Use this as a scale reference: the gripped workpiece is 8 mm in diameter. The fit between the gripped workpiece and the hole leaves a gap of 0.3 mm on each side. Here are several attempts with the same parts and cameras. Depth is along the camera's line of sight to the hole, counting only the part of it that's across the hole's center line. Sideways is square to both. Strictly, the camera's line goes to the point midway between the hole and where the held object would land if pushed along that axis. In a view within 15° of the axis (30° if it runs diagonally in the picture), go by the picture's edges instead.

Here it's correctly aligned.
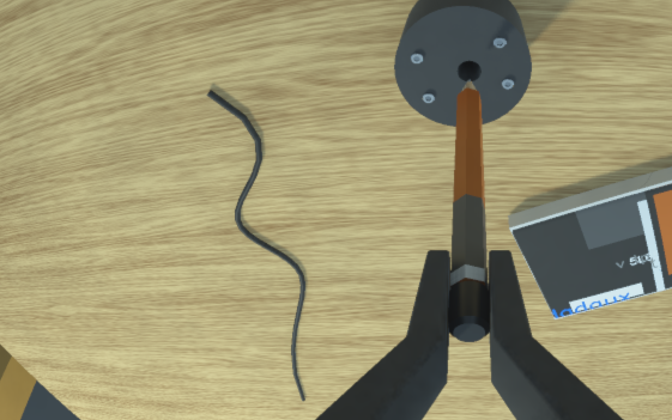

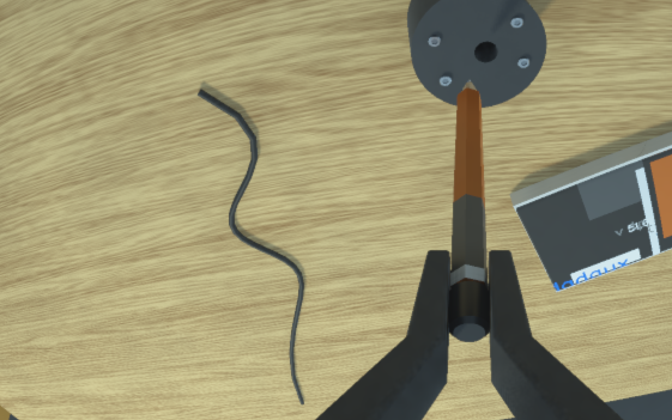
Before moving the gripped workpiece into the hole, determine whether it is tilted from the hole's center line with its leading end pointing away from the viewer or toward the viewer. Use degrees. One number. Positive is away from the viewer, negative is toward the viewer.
4
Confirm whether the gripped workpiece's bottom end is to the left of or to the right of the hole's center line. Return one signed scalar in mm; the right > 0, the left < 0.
-9.0
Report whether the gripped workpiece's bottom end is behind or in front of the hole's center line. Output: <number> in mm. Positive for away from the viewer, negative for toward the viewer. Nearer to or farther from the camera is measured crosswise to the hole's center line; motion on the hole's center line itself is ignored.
2.9

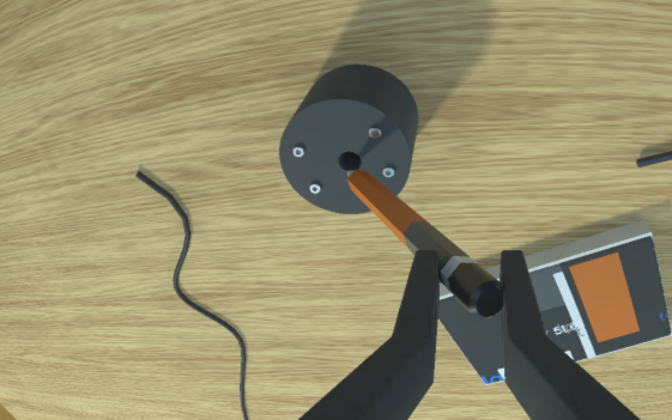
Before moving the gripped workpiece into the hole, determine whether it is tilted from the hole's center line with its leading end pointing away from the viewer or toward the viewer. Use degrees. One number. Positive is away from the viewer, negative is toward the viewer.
26
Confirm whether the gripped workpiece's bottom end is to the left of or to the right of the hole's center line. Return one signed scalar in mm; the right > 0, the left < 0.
1.0
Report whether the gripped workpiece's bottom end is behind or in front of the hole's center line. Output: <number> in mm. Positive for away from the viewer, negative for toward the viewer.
2.8
